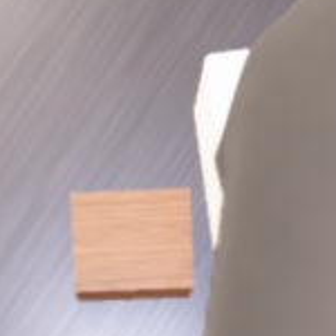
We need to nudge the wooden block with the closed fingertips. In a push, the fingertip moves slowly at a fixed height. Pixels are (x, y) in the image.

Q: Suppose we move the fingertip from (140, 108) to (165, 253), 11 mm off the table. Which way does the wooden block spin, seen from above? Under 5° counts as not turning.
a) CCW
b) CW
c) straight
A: b
